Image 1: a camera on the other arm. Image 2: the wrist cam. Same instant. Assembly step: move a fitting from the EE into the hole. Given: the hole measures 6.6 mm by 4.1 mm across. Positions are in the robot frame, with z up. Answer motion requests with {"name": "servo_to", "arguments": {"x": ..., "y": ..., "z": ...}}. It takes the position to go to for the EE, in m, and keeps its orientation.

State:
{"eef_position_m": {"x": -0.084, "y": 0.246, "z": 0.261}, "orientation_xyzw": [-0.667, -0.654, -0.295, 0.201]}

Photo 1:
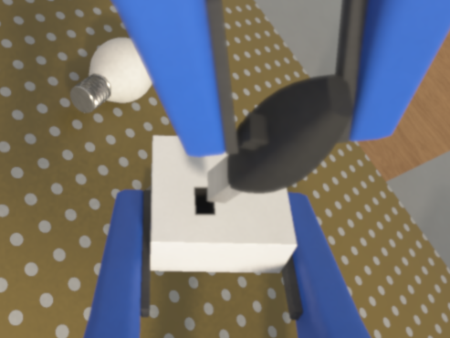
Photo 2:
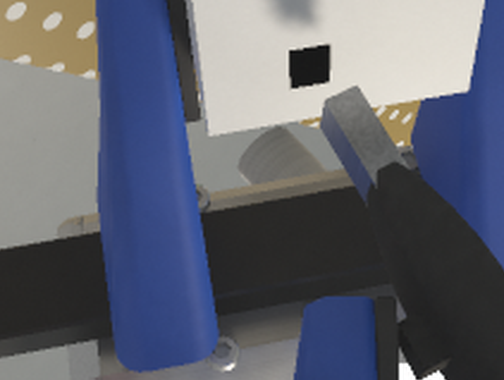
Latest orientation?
[-0.667, -0.654, -0.295, 0.201]

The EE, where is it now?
{"x": -0.084, "y": 0.246, "z": 0.261}

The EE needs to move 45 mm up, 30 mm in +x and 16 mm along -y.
{"name": "servo_to", "arguments": {"x": -0.054, "y": 0.230, "z": 0.306}}
